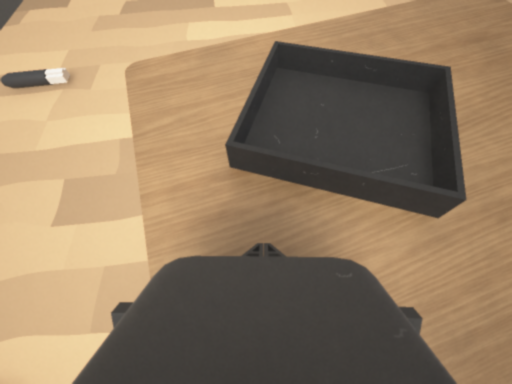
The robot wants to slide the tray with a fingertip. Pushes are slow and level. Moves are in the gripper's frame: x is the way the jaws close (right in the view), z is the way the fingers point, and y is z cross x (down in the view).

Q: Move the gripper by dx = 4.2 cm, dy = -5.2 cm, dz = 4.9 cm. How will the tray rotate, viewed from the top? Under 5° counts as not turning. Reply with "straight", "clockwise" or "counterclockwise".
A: straight

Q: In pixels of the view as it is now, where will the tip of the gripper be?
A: [324, 147]

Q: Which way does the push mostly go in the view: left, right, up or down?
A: up

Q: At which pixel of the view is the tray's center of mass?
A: [341, 120]
